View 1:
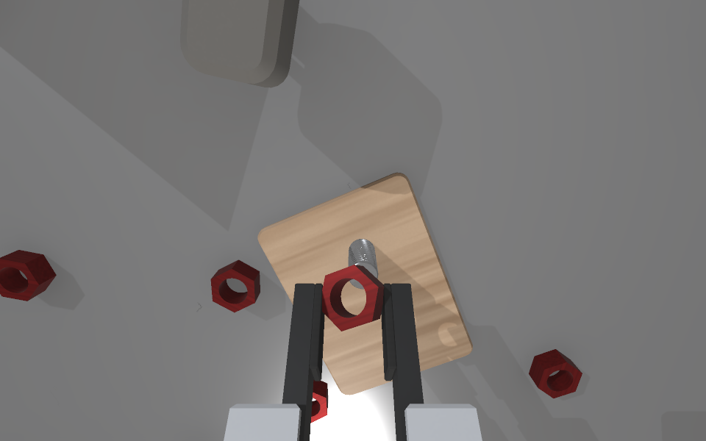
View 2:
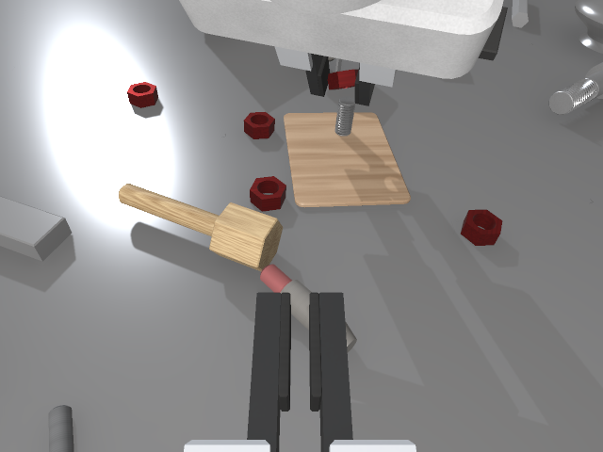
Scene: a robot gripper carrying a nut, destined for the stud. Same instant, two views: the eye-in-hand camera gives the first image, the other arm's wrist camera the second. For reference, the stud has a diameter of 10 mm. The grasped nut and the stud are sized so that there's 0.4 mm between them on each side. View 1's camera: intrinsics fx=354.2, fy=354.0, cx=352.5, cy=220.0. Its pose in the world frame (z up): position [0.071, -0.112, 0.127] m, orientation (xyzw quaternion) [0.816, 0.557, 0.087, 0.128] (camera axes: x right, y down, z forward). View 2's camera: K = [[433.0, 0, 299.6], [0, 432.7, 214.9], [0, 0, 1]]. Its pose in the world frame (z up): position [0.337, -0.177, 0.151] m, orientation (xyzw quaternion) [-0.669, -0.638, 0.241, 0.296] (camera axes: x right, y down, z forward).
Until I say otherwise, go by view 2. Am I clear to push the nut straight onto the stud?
Not yet. Tilt the nut's back end 15 degrees right and 30 degrees closer to the camera, pivoting on its leading end. Move the nut 2 mm right and 2 mm farther from the camera. Then push it straight on.
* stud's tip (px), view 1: [363, 276]
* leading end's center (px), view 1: [357, 296]
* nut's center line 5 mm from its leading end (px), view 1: [352, 297]
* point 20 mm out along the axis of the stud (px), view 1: [365, 310]
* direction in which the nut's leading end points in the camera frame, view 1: [0.34, 0.16, 0.93]
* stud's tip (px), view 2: [347, 100]
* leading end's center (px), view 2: [345, 87]
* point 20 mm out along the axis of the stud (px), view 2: [352, 67]
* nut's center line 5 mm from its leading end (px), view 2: [344, 78]
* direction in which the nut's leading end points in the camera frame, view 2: [0.14, 0.96, 0.23]
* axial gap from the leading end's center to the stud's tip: 9 mm
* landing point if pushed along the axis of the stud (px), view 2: [343, 101]
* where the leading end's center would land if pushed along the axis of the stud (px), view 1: [357, 282]
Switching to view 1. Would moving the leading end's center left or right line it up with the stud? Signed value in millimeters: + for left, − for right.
-2
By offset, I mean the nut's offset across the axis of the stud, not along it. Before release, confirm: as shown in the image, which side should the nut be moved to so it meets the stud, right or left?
Right
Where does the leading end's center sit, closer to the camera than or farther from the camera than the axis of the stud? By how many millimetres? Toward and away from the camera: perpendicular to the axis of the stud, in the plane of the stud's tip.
farther, 2 mm
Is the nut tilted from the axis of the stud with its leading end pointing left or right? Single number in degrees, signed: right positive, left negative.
18
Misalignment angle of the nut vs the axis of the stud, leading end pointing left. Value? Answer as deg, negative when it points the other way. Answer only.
-18
